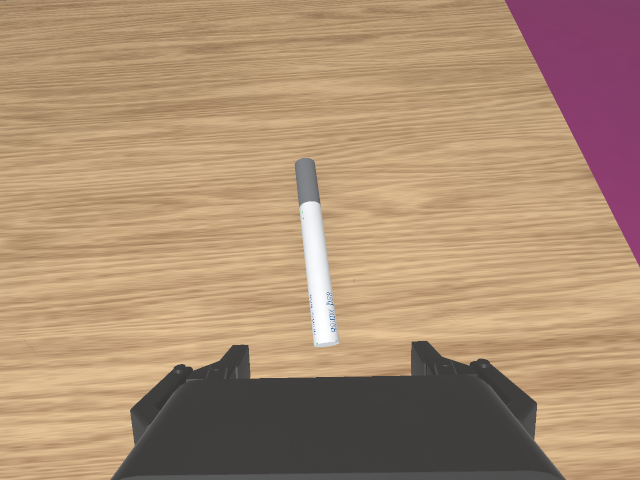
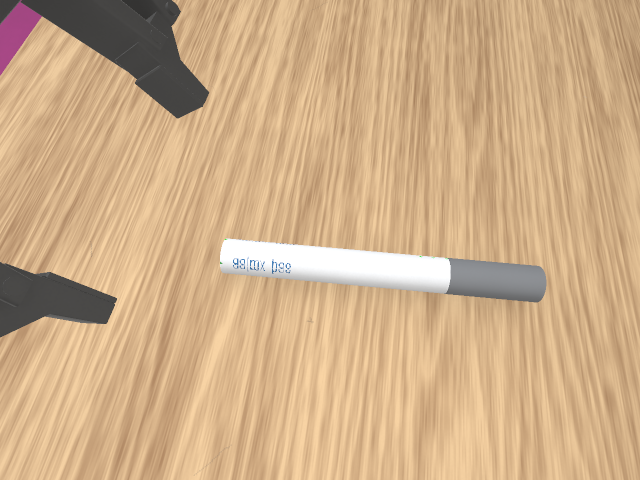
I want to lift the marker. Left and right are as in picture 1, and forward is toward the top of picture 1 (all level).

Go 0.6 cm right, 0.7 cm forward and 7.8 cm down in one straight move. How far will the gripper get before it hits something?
About 5.5 cm
